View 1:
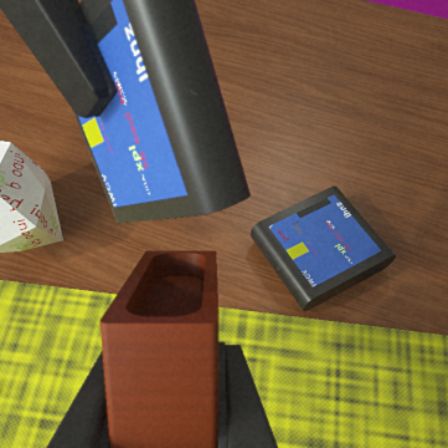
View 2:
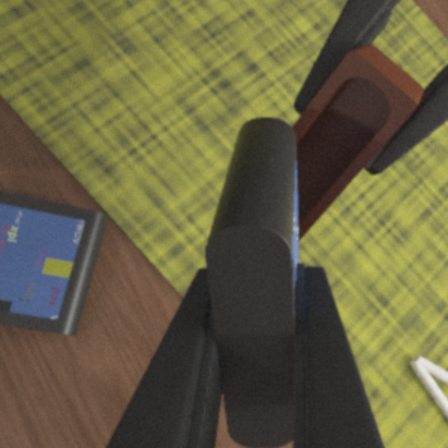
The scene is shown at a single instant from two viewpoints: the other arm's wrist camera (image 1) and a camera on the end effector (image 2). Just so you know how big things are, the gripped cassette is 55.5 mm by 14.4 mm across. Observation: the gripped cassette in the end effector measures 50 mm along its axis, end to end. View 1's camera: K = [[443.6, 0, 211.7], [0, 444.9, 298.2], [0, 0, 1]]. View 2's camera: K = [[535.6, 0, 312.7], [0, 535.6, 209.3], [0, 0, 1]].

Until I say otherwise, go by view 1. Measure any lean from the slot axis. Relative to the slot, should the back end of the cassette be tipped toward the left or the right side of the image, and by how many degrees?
Toward the right side, 18.0 degrees
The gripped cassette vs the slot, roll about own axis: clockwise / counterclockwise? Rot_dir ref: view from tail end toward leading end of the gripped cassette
Counterclockwise
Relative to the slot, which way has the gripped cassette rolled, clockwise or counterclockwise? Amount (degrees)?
Counterclockwise, 36.8 degrees
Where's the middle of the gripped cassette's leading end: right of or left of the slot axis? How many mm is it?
Right, 0.8 mm
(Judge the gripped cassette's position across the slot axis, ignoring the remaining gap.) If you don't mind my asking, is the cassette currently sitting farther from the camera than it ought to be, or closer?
farther
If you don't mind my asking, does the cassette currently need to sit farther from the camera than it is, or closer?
closer
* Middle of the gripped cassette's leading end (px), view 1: (174, 210)
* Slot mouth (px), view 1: (172, 277)
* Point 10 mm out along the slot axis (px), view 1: (171, 238)
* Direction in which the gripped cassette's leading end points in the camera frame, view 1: [0.31, 0.89, 0.33]
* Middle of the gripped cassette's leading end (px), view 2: (270, 216)
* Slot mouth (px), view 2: (312, 165)
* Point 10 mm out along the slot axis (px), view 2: (303, 175)
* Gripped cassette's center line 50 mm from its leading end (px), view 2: (256, 353)
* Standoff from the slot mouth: 15.0 mm
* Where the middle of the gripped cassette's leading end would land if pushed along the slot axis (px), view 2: (287, 197)
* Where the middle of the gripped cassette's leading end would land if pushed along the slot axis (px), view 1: (175, 264)
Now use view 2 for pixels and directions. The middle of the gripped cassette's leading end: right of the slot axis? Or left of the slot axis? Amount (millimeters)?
Left, 7.6 mm
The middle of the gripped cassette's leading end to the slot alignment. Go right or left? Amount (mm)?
Right, 7.6 mm
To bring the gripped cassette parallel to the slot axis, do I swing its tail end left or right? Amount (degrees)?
Left, 15.2 degrees
